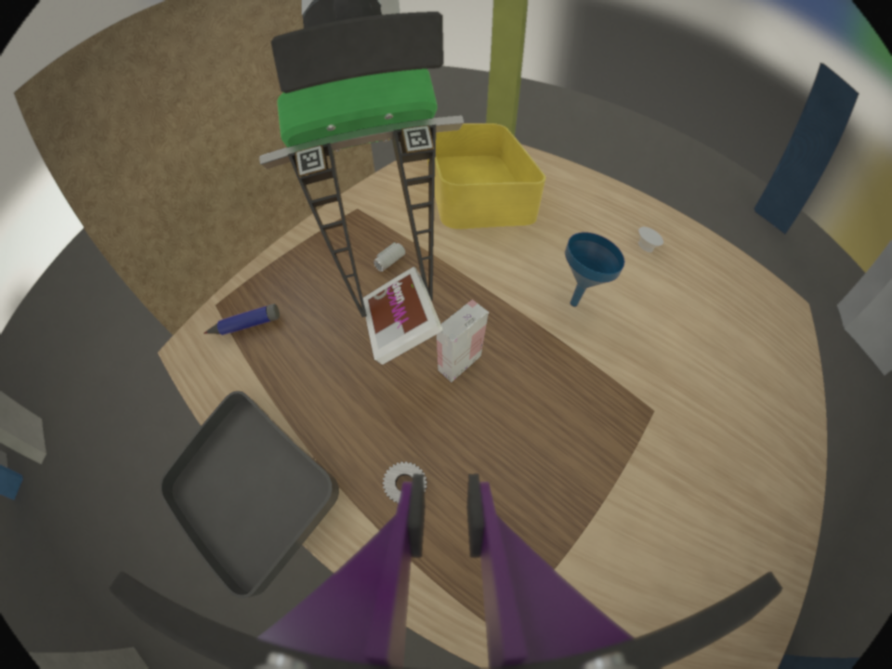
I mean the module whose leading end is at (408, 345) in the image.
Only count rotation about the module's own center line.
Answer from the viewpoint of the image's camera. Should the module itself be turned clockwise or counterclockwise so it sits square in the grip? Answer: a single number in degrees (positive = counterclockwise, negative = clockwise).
-23

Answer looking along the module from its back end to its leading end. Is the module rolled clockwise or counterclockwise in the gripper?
clockwise

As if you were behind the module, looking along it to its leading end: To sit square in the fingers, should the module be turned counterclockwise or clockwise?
counterclockwise
